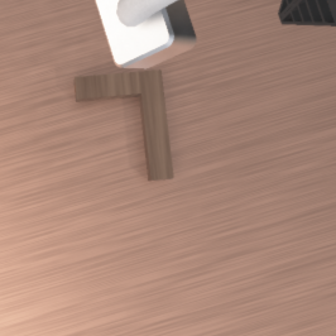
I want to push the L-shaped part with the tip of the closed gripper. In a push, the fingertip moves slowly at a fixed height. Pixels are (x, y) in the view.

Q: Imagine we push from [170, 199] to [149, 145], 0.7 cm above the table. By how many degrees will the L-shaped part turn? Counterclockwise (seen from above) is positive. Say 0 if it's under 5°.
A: 0

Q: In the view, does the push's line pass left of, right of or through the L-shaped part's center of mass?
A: Through it

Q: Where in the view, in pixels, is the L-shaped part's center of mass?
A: [136, 111]
